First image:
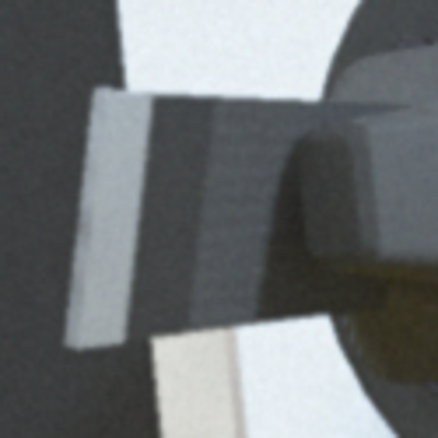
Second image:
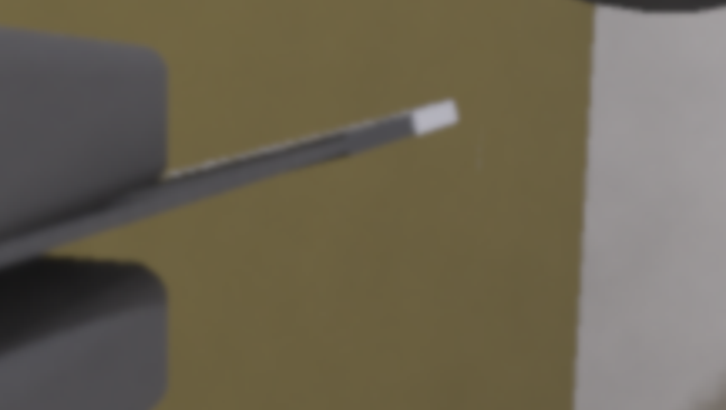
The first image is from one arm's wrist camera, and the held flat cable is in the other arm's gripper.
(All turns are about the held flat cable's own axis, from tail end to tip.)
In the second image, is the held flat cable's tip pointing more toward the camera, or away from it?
away
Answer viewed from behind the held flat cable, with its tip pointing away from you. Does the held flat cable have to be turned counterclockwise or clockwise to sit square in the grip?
clockwise
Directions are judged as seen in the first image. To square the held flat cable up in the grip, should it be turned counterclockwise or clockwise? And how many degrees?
16° counterclockwise
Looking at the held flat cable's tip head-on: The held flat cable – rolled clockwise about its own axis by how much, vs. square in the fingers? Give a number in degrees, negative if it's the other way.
16
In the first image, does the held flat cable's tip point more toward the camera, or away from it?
toward
